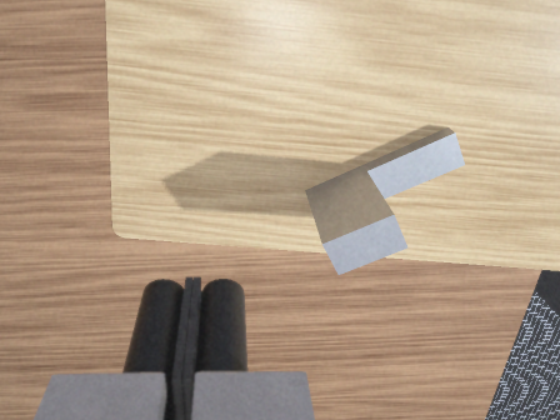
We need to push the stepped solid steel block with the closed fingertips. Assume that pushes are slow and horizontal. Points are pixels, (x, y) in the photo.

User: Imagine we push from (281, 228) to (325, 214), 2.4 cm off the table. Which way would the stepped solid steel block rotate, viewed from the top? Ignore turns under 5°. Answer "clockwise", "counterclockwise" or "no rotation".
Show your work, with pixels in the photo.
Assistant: In the photo, it goes mostly right.
The center of mass is at (363, 206). Projected to the push's height, it's at (360, 201).
The push's line passes through the center of mass.
Pushing right, through the center of mass, slides it with almost no turn.
Answer: no rotation
